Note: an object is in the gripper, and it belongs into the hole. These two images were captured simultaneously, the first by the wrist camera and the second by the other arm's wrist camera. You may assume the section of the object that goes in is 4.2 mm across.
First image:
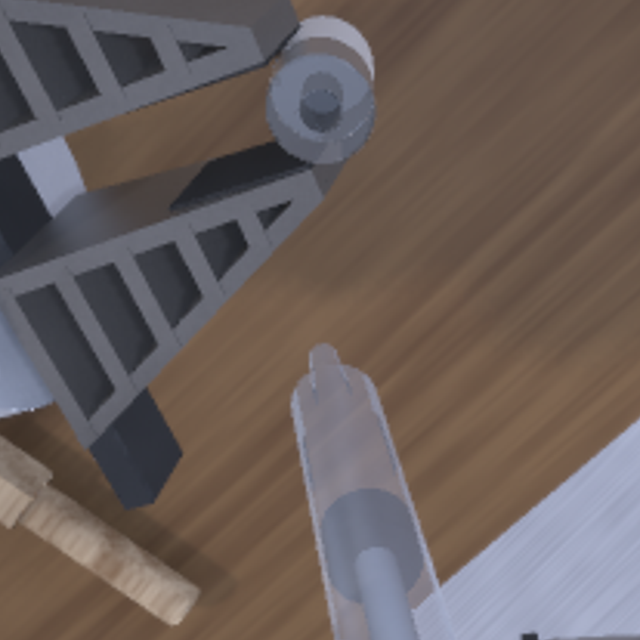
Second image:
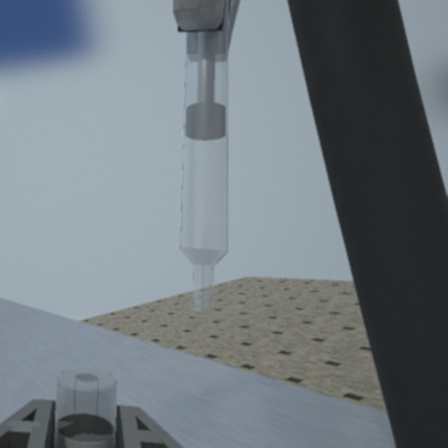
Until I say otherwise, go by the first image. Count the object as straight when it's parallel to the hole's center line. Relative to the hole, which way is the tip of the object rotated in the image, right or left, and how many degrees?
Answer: Left, 7 degrees

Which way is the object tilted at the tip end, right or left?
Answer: Left

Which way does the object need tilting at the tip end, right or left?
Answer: Right

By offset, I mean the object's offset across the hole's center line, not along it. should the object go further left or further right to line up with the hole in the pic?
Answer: further left

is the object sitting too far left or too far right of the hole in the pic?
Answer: too far right

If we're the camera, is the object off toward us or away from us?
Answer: away from us

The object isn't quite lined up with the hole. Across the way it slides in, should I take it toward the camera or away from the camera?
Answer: toward

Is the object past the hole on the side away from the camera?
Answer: Yes
